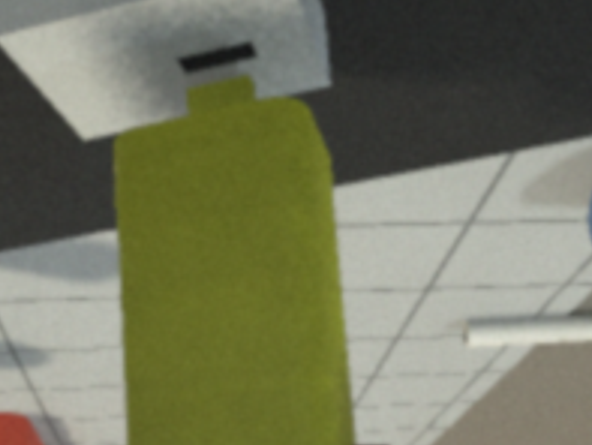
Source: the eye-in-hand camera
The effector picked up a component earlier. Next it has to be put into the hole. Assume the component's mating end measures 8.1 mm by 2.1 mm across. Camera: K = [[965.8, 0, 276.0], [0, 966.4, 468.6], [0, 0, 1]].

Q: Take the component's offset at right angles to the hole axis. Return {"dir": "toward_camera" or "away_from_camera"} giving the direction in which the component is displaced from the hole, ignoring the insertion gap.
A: {"dir": "away_from_camera"}

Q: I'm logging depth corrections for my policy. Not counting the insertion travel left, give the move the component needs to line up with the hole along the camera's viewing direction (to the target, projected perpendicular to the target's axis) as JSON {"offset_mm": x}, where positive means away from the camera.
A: {"offset_mm": -2.3}

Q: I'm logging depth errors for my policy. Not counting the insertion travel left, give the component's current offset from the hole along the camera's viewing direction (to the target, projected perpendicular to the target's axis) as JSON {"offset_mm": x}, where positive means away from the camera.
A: {"offset_mm": 2.3}
